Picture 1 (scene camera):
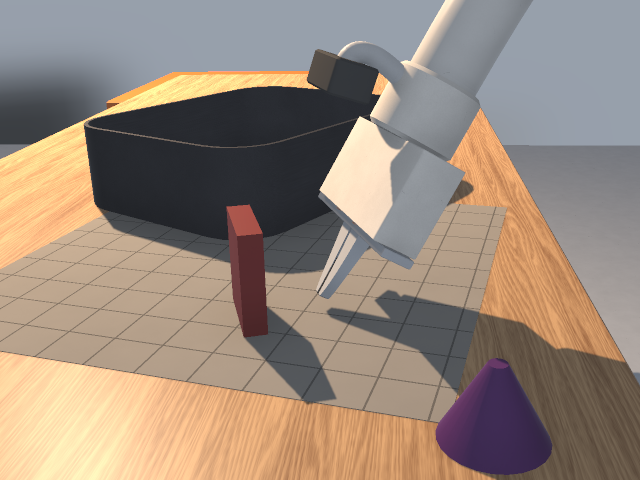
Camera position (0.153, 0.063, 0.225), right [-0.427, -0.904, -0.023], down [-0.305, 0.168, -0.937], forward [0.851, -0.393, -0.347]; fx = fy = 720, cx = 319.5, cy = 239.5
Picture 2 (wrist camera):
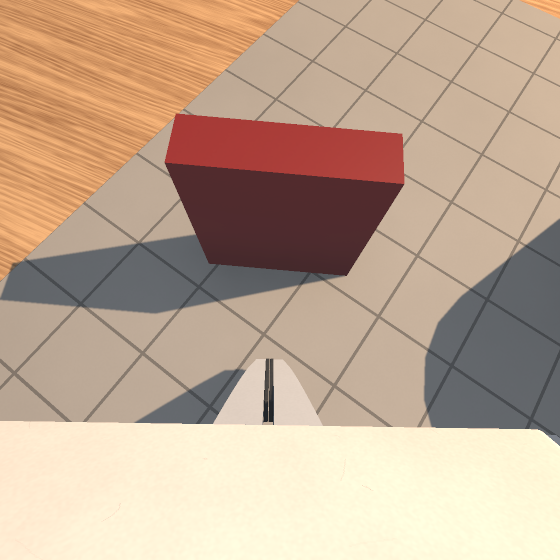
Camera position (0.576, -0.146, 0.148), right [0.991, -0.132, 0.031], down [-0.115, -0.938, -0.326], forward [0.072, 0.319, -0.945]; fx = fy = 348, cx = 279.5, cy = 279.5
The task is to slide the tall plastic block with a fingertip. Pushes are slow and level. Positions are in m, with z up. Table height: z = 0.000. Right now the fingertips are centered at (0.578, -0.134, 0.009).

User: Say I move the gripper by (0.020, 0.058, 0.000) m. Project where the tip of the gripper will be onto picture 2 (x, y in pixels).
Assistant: (298, 229)

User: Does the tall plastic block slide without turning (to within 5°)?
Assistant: No.

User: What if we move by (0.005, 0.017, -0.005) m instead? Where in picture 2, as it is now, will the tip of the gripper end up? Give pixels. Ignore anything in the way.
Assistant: (277, 326)
